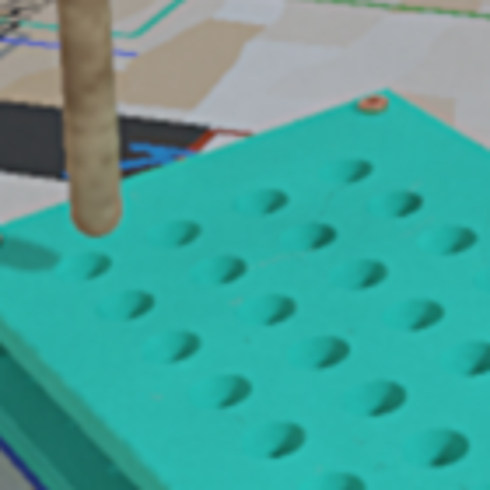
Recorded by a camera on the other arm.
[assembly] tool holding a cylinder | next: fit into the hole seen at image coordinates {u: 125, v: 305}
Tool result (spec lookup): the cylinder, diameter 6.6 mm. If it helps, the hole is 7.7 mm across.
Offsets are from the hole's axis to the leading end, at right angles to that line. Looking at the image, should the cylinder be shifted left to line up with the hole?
No

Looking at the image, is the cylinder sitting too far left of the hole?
Yes

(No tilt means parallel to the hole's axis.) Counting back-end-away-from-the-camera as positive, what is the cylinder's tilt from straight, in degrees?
-7 degrees

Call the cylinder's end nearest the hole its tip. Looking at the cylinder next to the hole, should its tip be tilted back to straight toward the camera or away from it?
Its tip should be tilted back toward the camera.

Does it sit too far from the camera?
Yes.

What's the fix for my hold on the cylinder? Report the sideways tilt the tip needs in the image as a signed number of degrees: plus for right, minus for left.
5°

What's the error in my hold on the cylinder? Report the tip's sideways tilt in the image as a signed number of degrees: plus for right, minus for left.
-5°
